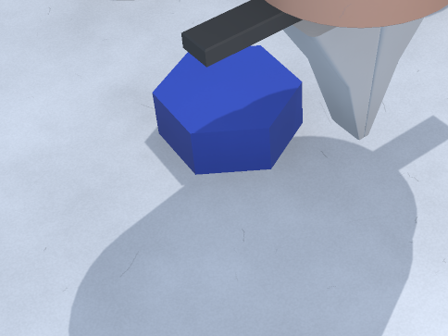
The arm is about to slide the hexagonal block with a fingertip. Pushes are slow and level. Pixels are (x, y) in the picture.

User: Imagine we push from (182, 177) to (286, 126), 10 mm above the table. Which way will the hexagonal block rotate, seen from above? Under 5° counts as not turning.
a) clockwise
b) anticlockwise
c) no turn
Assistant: b
